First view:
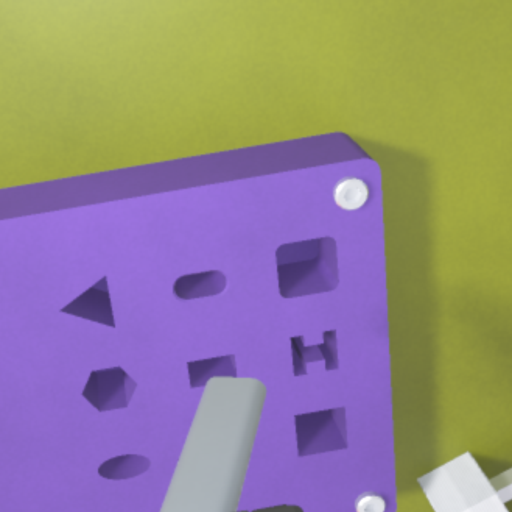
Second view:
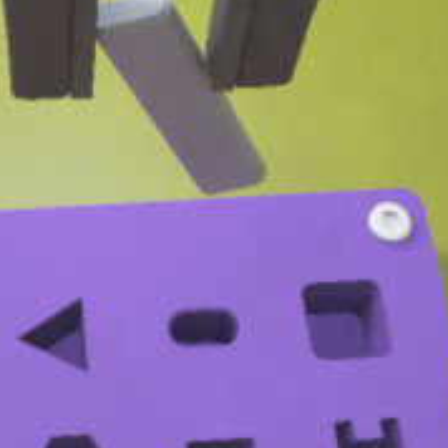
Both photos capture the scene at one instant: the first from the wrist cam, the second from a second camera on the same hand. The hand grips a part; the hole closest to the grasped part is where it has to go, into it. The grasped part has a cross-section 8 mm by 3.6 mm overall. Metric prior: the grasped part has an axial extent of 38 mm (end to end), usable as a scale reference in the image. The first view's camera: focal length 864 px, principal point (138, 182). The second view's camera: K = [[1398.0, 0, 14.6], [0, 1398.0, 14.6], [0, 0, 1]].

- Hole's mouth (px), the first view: (200, 286)
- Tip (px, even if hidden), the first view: (236, 386)
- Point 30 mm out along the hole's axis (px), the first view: (233, 386)
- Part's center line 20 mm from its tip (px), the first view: (204, 492)
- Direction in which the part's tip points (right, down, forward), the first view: [0.28, -0.38, 0.88]
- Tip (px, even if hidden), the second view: (232, 177)
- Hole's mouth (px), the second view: (204, 327)
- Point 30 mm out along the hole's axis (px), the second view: (233, 236)
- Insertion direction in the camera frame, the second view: [0.01, 0.53, 0.85]
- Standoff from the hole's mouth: 36 mm
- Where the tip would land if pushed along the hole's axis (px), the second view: (198, 295)
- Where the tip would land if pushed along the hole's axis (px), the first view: (196, 263)
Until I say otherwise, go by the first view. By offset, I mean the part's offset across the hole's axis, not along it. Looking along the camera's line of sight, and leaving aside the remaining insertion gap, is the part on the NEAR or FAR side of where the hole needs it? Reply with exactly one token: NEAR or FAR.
NEAR
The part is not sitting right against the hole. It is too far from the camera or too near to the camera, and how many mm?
Too near to the camera, by 4 mm.
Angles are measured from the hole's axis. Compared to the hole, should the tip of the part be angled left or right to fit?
Left.
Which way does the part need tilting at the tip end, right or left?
Left
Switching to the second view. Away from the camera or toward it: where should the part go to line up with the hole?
Toward it
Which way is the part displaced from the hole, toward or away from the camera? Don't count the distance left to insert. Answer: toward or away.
away
